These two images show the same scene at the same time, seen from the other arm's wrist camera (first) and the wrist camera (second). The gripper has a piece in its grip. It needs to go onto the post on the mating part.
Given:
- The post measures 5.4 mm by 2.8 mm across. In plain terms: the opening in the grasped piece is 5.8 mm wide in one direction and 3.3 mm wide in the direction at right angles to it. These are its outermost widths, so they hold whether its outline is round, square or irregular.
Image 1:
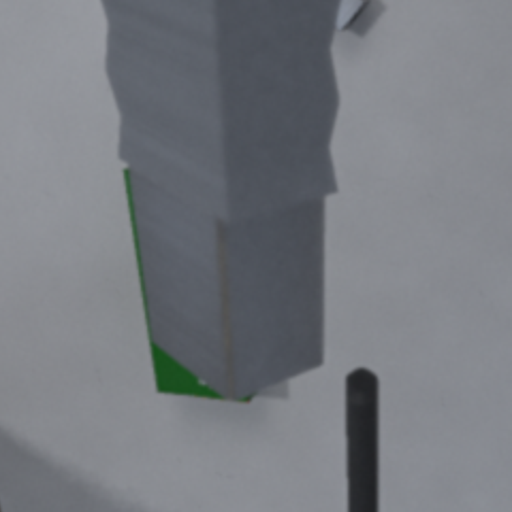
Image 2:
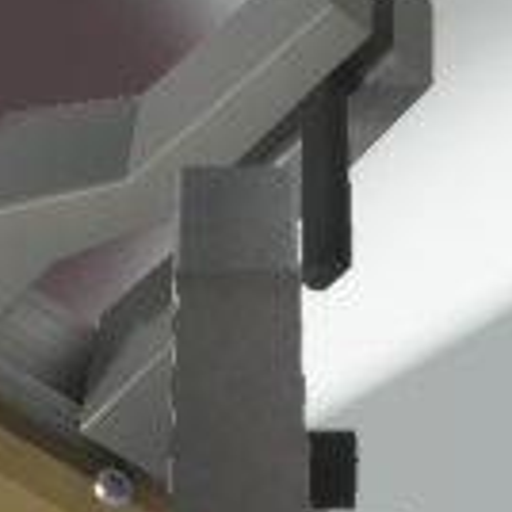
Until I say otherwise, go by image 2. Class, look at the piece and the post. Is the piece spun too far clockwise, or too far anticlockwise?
anticlockwise
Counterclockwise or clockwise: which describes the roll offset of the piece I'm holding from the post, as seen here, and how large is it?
Counterclockwise, 40°.
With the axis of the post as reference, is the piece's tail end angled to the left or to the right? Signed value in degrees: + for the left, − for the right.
-2
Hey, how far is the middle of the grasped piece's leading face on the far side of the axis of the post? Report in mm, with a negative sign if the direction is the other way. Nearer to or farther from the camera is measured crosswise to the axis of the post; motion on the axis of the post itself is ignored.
-7
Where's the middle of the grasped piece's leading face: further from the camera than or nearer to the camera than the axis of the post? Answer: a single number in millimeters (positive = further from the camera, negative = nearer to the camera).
-7
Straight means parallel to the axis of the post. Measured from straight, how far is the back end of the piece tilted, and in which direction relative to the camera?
2°, away from the camera
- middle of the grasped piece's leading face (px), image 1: (236, 353)
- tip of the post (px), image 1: (361, 379)
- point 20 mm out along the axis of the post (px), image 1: (359, 135)
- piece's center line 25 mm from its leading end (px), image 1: (215, 16)
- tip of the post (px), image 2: (327, 275)
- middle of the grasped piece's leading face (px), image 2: (236, 225)
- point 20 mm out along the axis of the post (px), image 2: (331, 432)
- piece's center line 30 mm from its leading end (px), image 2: (239, 489)
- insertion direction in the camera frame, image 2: [0.01, -0.68, 0.73]
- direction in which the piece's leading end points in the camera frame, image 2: [-0.02, -0.71, 0.71]
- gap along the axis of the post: 3 mm
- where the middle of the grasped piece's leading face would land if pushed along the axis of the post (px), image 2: (237, 208)
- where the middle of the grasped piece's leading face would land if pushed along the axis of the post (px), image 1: (239, 379)
